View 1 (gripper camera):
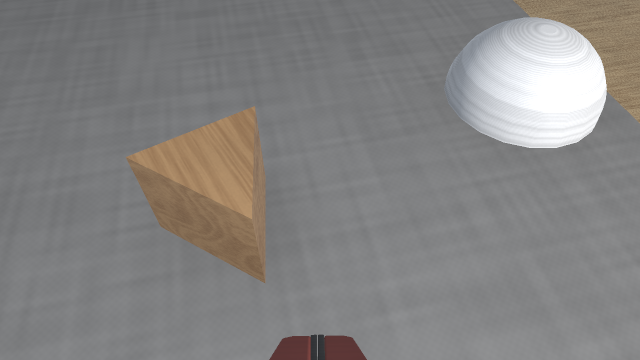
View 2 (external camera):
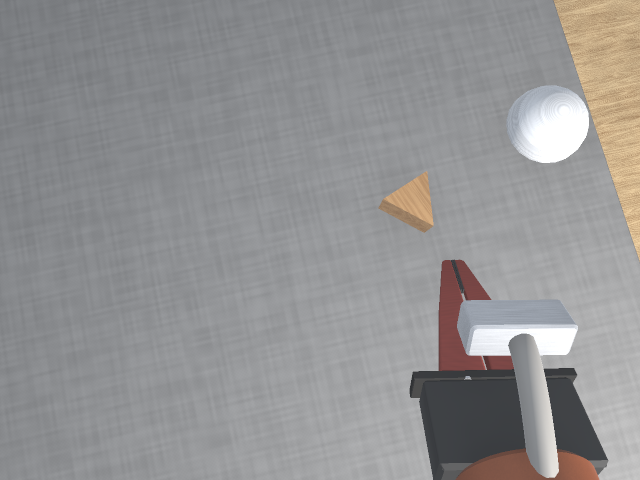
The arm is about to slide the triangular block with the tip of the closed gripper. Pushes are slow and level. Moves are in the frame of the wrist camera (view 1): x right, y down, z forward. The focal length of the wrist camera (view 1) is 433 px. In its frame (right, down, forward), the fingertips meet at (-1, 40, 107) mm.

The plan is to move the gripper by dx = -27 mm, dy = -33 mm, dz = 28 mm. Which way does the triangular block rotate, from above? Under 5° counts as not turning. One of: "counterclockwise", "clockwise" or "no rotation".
no rotation
